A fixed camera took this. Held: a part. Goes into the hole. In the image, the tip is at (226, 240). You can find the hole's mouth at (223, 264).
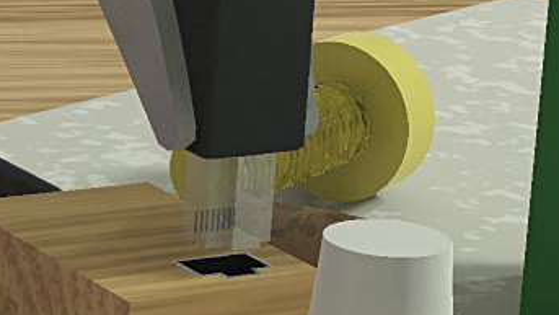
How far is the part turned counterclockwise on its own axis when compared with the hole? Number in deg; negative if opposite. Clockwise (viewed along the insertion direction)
0
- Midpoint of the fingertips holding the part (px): (242, 142)
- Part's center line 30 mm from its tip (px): (239, 47)
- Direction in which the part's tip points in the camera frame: [-0.07, 0.97, 0.25]
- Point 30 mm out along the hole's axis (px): (236, 72)
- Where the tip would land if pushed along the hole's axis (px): (224, 264)
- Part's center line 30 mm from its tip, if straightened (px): (239, 47)
